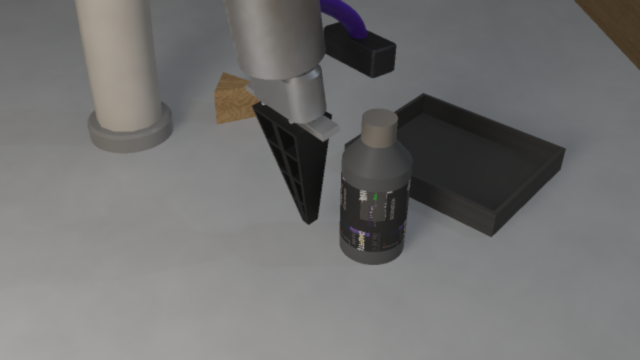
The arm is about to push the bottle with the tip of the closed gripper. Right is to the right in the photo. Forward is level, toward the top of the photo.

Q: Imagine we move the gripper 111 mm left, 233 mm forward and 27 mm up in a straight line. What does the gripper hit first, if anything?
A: Nothing
